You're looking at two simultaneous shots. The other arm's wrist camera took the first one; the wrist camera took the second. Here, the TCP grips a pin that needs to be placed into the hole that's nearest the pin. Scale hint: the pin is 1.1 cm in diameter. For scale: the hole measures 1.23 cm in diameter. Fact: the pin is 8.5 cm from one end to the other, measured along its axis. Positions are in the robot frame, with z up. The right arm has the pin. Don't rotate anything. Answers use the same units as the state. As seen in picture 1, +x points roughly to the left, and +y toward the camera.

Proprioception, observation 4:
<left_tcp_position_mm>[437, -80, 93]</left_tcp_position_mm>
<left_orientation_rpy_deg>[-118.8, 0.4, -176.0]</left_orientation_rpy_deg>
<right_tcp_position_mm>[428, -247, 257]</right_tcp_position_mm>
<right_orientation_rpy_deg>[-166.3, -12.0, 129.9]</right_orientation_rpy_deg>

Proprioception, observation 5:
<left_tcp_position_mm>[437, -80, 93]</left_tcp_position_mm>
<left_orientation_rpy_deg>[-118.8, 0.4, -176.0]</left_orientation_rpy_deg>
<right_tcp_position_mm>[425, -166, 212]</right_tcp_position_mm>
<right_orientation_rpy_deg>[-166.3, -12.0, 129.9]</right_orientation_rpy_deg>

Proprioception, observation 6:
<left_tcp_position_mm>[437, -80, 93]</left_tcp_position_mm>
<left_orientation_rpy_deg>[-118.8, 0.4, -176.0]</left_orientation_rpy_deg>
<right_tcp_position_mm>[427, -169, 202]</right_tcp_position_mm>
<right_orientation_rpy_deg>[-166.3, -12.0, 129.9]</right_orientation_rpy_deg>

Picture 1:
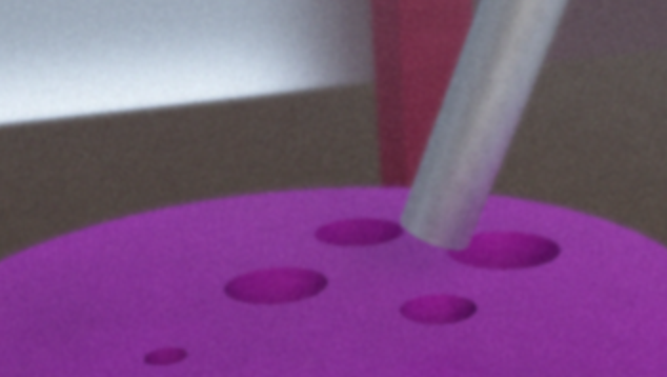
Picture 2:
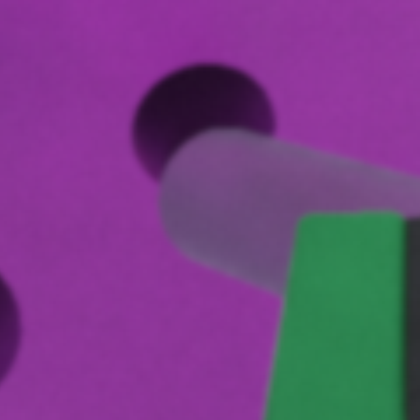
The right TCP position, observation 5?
[425, -166, 212]

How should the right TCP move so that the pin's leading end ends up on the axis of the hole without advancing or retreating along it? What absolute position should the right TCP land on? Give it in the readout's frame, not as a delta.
[427, -169, 202]

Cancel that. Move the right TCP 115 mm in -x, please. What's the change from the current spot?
[-115, 0, 0]

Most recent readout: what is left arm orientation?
[-118.8, 0.4, -176.0]
